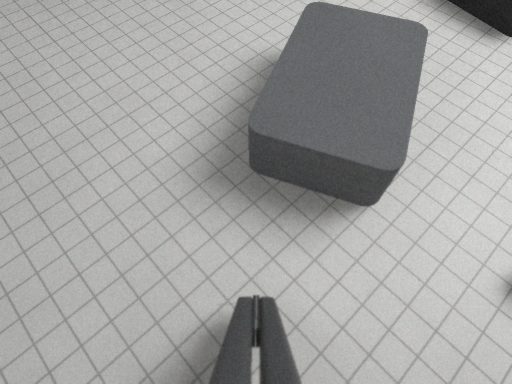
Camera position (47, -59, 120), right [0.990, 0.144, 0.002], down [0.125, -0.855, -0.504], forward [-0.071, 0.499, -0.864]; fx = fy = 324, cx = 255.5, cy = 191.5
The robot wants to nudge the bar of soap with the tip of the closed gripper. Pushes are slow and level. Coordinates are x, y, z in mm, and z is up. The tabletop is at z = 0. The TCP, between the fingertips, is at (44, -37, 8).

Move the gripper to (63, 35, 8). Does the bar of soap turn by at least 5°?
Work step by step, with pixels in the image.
The push goes from (256, 304) to (321, 141).
In the image, it goes mostly up.
The center of mass is at (339, 94). Projected to the push's height, it's at (337, 103).
The push's line passes through the center of mass.
Pushing up, through the center of mass, slides it with almost no turn.
Answer: No.
